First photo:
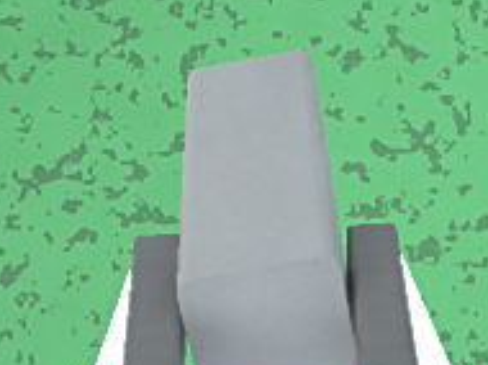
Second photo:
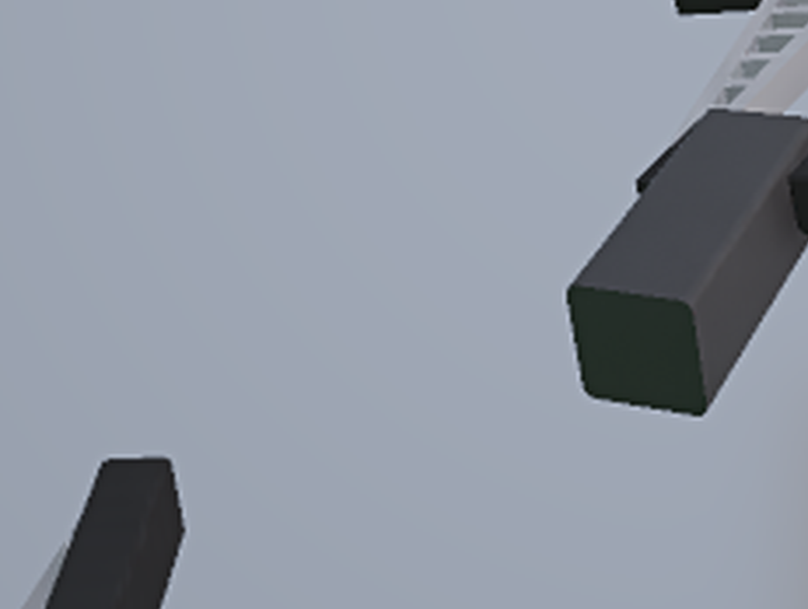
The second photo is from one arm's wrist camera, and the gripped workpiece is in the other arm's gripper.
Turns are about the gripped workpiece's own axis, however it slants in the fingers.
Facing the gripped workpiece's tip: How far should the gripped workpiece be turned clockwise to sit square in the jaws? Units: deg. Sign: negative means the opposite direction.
-8
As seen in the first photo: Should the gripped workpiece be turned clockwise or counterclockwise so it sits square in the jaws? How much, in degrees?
Clockwise, 8°
